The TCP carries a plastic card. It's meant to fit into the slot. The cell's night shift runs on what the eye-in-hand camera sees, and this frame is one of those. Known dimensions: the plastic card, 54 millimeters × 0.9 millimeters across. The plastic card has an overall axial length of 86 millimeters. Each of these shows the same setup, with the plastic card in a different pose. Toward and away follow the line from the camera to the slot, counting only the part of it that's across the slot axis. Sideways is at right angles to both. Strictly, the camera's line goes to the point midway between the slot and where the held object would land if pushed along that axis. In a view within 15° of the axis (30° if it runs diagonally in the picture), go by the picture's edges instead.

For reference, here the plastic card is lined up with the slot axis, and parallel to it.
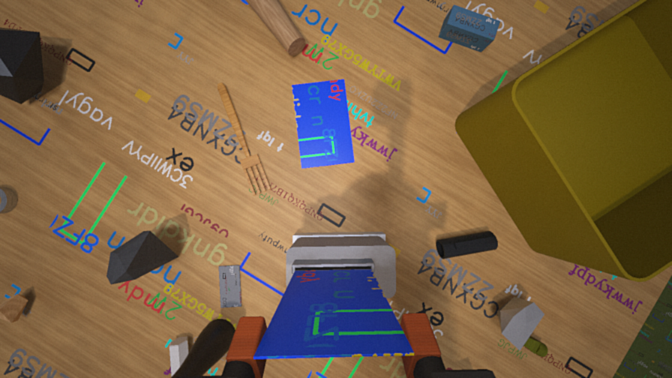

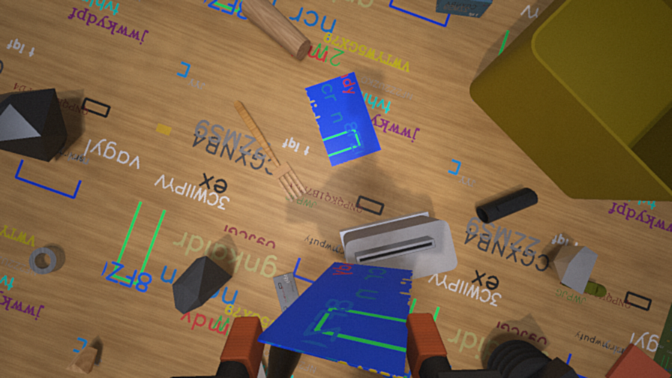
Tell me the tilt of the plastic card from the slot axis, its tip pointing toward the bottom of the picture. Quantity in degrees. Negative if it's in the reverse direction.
-3.6

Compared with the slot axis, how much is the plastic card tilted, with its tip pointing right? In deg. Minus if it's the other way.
20.9

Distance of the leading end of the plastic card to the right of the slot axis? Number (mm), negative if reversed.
-20.4

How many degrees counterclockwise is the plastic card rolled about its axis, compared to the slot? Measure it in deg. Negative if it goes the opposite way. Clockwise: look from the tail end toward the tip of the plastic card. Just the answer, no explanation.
-12.1

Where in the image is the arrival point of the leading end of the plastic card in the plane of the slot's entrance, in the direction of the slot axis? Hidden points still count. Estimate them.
[368, 261]

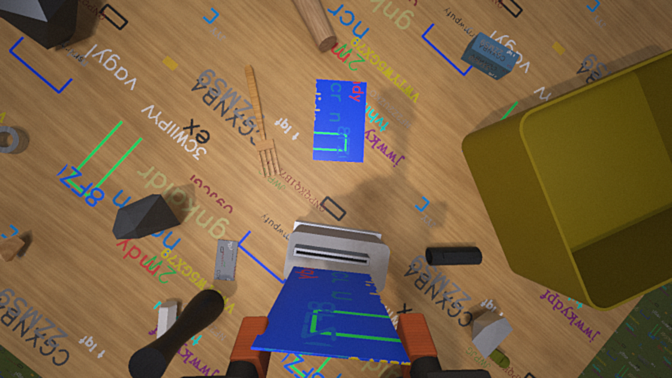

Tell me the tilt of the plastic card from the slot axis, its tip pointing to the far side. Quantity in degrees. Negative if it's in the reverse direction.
1.1

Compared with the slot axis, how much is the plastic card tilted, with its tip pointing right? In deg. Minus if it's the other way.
1.8

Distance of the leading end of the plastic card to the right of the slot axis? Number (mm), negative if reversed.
-1.0

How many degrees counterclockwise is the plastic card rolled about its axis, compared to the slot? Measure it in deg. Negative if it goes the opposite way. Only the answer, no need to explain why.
2.5

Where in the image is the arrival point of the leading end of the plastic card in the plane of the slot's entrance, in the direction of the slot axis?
[331, 263]

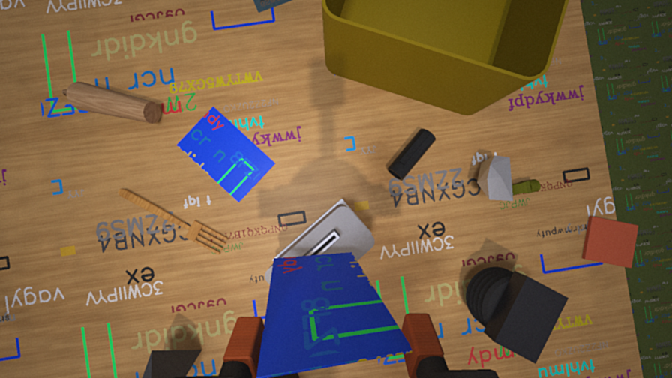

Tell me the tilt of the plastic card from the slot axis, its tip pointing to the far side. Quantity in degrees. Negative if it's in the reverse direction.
-5.8

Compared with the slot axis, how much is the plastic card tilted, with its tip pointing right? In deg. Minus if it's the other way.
-12.9

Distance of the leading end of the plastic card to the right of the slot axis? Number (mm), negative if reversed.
3.8

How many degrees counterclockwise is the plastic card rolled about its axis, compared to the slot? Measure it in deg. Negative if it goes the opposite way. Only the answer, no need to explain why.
-40.4

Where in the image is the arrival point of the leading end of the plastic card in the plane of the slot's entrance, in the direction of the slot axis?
[314, 252]

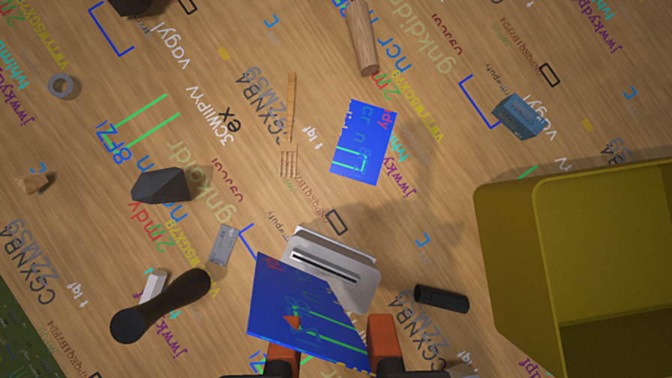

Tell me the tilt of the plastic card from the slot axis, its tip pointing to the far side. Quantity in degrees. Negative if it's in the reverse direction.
0.0

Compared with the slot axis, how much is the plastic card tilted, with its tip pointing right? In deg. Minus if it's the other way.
-15.6

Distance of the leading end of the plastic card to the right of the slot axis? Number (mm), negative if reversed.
-22.4

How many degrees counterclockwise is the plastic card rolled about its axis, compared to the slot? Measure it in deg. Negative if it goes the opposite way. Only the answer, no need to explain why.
-5.3

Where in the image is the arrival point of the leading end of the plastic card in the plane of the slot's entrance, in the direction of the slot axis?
[298, 258]

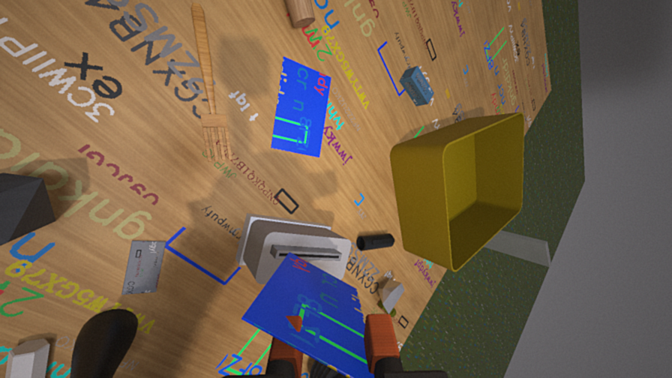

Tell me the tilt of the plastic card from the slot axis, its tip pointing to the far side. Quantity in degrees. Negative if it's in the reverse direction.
31.2

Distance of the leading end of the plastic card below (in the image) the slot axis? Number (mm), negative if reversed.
3.4

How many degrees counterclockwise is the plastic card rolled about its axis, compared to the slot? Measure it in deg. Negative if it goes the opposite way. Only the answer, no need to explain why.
-15.3

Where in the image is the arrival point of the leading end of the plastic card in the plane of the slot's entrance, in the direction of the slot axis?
[307, 258]

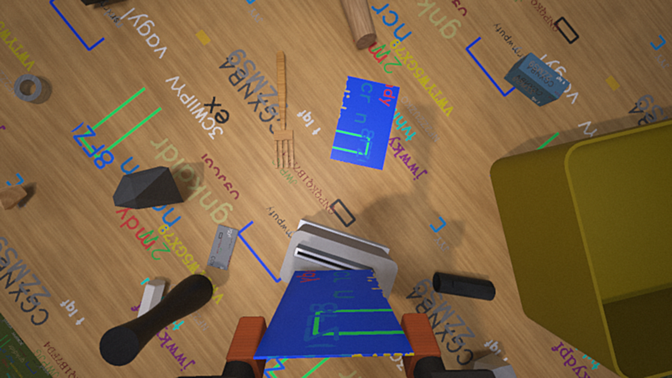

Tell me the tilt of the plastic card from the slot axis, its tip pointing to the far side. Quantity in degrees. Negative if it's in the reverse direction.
0.0

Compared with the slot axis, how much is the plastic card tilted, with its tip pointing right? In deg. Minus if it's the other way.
0.0

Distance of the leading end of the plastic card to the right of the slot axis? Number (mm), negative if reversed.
-1.0

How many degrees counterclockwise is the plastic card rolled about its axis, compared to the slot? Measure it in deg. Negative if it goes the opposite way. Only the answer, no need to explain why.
19.1

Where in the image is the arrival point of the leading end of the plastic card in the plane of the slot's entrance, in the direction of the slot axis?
[333, 269]

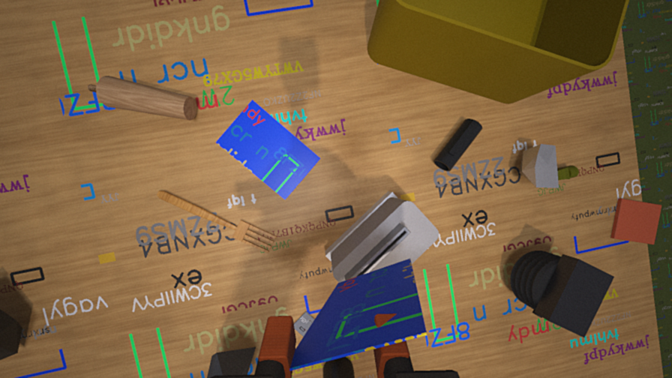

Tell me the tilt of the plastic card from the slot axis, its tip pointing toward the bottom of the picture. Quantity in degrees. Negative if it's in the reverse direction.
3.2

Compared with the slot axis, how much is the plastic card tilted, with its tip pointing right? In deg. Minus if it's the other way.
18.4

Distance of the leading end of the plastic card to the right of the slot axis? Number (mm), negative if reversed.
-6.0

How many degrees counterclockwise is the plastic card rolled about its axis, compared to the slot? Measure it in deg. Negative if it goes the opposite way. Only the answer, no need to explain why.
-19.9

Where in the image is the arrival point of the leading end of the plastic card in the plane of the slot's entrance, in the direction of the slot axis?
[370, 267]
